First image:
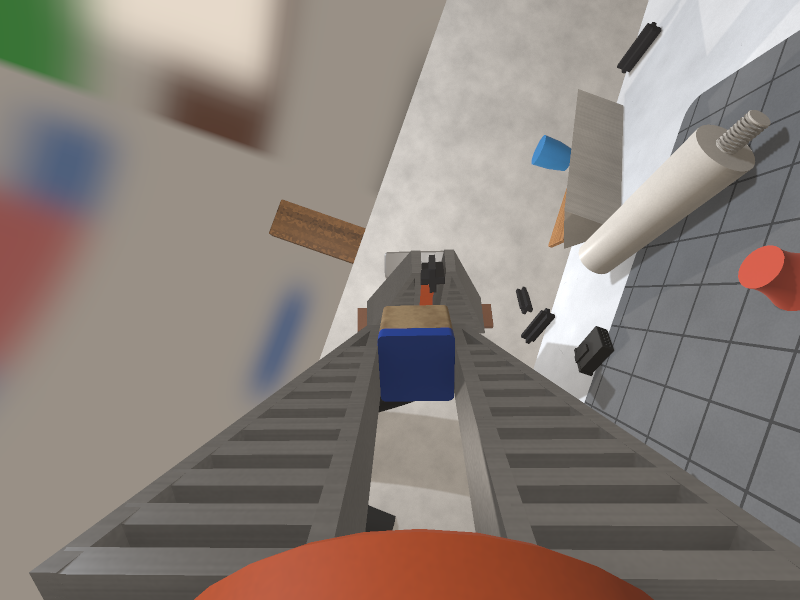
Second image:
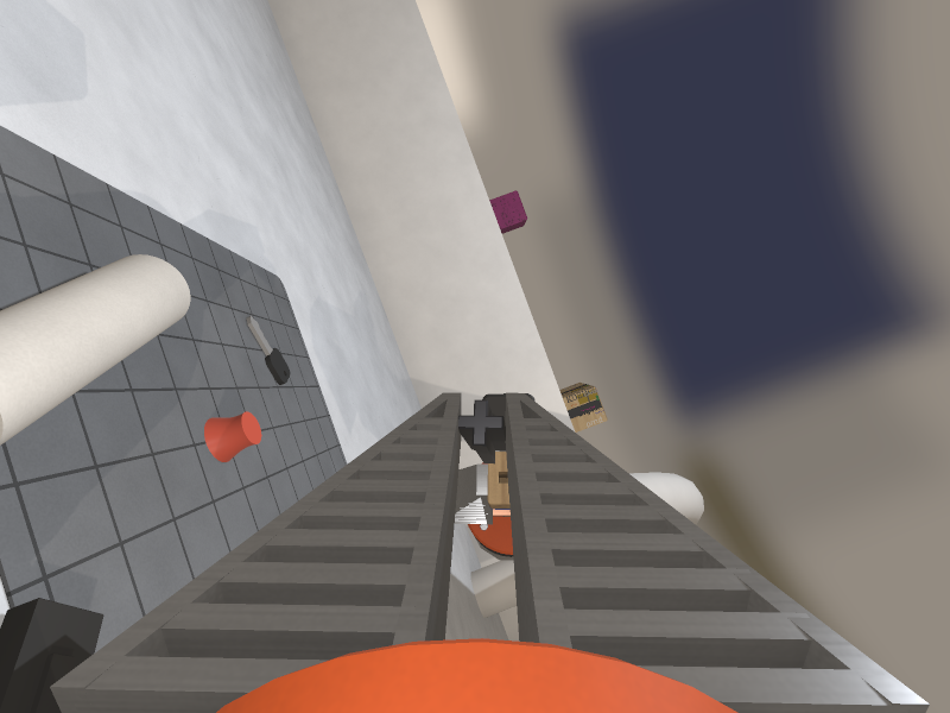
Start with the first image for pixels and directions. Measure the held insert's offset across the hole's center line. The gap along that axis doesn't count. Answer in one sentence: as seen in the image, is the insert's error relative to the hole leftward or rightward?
Its error is rightward.

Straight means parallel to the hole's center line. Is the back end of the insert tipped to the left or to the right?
right

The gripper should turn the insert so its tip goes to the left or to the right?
So the tip goes to the right.

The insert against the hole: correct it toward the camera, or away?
away

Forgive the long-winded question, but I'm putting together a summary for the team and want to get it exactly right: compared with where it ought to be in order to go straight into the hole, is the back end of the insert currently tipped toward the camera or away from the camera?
Away
